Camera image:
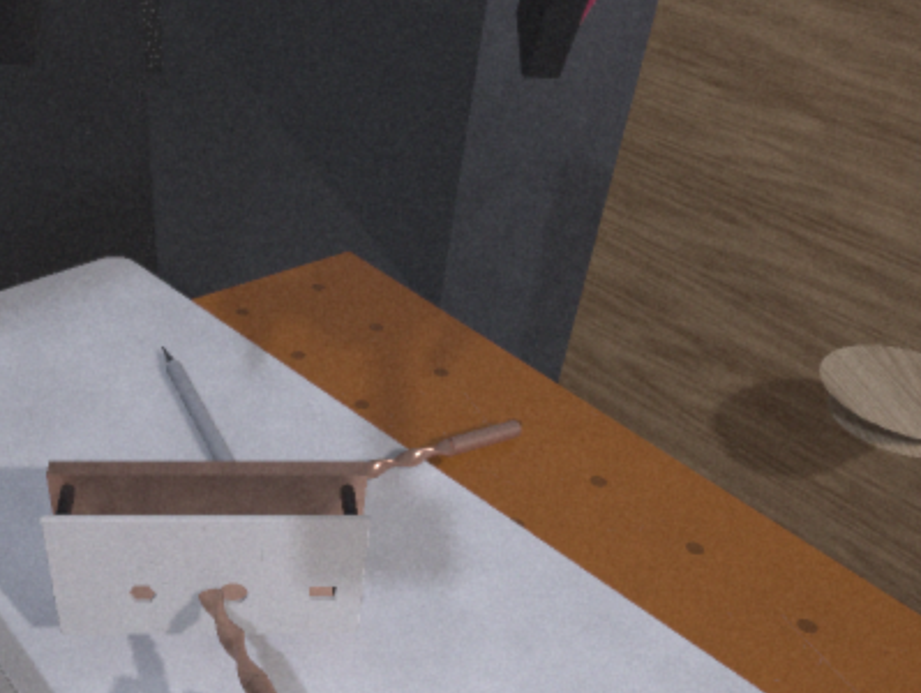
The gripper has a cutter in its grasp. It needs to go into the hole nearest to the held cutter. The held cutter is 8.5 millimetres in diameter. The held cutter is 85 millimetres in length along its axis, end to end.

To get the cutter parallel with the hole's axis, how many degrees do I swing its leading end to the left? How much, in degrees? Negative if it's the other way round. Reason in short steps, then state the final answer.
Leading end at [210, 593]
30 mm back along its center line: [238, 649]
If it were straight, that would be at [208, 662]
The difference has a component of 30.3 px to the right
At about 3.18 px/mm, that's 30.3 / 3.18 = 9.5 mm
Its rear end leans asin(9.5 / 30) = 18° that way, so its leading end points to the left
Answer: -18
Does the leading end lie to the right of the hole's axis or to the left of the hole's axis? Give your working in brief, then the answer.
Leading end at [210, 593], hole at [232, 593]
Gap along the axis ≈ 1.5 mm
Pushed straight in, it lands at [210, 590]
Its miss has a component of 22.8 px to the left
Scale that way ≈ 2.95 px/mm
Offset = 22.8 / 2.95 = 7.7 mm
Answer: Left
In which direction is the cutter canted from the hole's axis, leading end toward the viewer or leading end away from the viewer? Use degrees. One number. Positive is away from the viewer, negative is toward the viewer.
8
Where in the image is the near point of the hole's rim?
[233, 583]
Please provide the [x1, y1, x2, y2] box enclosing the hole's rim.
[217, 583, 248, 604]
